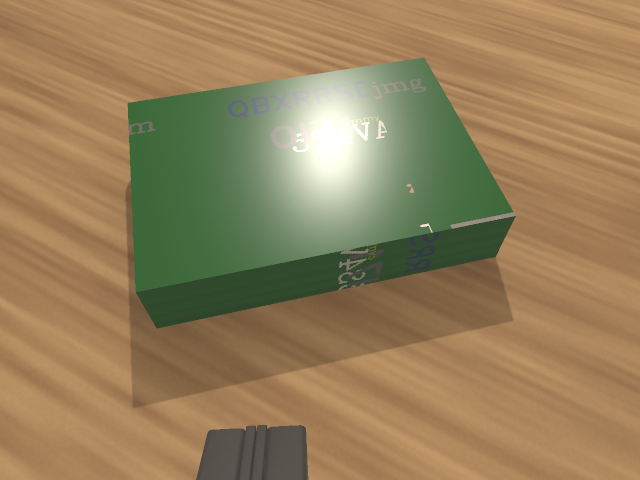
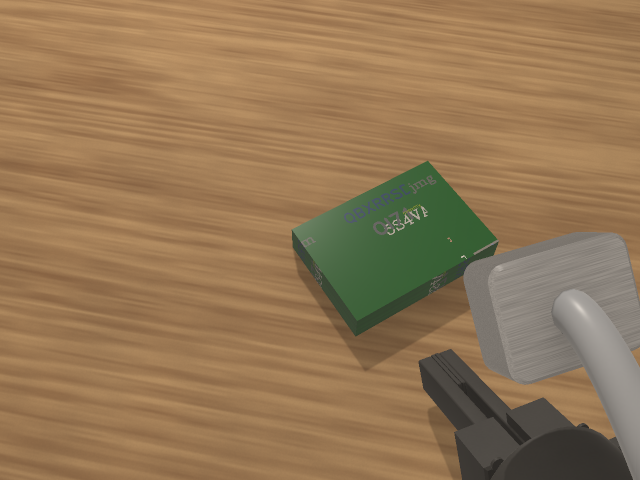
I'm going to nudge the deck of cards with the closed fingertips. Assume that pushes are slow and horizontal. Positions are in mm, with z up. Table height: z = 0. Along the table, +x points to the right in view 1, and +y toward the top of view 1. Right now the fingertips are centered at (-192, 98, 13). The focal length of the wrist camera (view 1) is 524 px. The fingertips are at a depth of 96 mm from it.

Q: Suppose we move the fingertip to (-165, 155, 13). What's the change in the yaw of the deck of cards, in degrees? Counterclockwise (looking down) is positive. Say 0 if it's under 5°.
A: 16

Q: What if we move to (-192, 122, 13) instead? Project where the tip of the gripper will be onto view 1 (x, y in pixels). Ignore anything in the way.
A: (267, 340)
